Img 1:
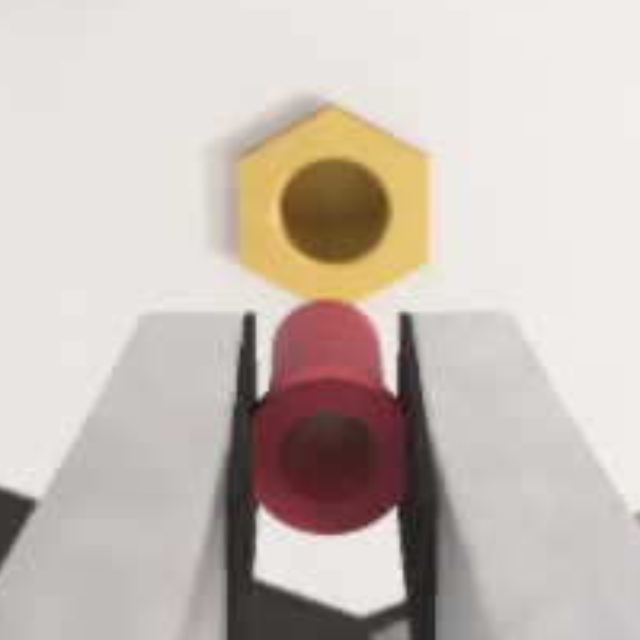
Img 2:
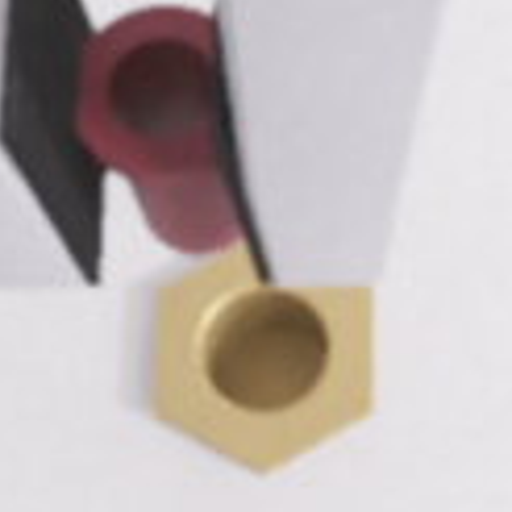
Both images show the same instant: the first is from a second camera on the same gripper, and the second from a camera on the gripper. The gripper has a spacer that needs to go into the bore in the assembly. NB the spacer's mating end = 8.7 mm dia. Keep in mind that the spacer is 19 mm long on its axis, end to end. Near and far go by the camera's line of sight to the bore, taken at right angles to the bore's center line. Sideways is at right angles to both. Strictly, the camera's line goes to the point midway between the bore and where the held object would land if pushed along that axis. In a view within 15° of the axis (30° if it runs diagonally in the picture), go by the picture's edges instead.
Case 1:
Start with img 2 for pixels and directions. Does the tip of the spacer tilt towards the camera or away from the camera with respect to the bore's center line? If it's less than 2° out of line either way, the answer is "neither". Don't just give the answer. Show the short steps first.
If it were straight, the spacer would be seen about 22° from end-on
It's seen about 22° from end-on
Its back end leans 22 - 22 = 0°
Answer: neither
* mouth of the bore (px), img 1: (333, 213)
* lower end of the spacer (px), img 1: (326, 350)
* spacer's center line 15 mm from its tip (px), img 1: (328, 431)
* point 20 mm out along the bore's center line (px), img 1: (336, 279)
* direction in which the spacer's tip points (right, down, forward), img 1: [0.01, -0.25, 0.97]
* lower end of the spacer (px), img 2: (200, 198)
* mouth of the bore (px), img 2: (264, 347)
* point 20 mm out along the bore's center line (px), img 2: (239, 274)
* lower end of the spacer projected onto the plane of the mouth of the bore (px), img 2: (252, 348)
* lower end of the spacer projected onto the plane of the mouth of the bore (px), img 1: (323, 213)
